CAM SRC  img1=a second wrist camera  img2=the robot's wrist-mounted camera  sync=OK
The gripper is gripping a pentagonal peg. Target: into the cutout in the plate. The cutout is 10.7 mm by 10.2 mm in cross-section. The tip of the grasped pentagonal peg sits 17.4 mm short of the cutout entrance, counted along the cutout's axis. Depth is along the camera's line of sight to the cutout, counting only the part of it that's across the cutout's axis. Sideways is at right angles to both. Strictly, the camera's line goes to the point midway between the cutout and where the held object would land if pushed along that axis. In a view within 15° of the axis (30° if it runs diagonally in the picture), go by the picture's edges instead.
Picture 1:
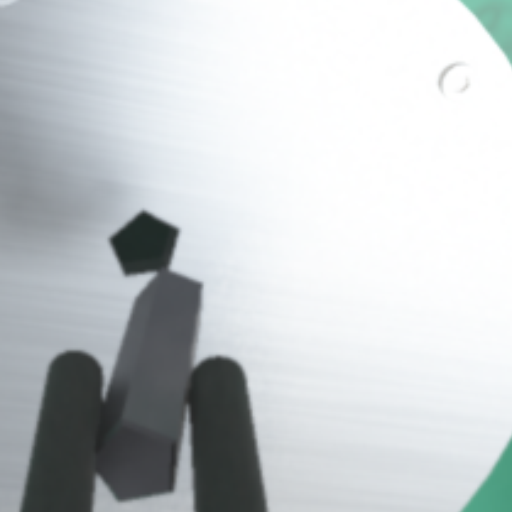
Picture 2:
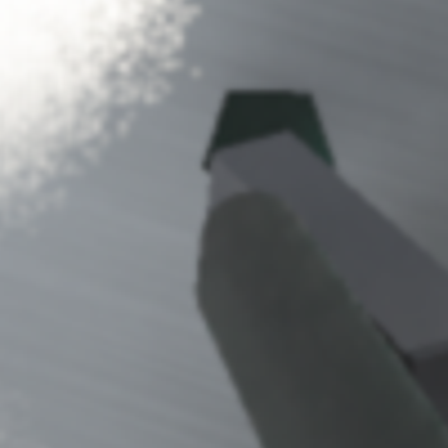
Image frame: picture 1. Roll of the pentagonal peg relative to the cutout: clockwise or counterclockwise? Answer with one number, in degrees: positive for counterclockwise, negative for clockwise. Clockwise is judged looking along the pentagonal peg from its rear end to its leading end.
12
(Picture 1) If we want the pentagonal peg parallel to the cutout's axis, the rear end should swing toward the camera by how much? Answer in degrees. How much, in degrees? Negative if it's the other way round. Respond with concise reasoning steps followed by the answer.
Leading end at (172, 299)
30 mm back along its center line: (146, 411)
If it were straight, that would be at (236, 429)
The difference has a component of 46.9 px toward the camera
At about 7.99 px/mm, that's 46.9 / 7.99 = 5.9 mm
Its rear end leans asin(5.9 / 30) = 11° that way, so its leading end points away from the camera
Answer: -11
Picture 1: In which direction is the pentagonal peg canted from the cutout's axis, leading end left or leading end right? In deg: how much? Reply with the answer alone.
Right, 15°
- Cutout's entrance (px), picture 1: (145, 245)
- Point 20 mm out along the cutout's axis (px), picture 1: (176, 309)
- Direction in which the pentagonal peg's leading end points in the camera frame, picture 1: [0.12, -0.25, 0.96]
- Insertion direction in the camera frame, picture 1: [-0.19, -0.32, 0.93]
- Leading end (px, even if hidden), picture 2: (260, 190)
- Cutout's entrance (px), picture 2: (268, 147)
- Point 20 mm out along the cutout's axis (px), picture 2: (259, 196)
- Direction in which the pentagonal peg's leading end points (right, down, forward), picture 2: [-0.06, -0.20, 0.98]
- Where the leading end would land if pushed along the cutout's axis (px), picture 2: (268, 148)
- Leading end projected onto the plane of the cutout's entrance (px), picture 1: (145, 244)
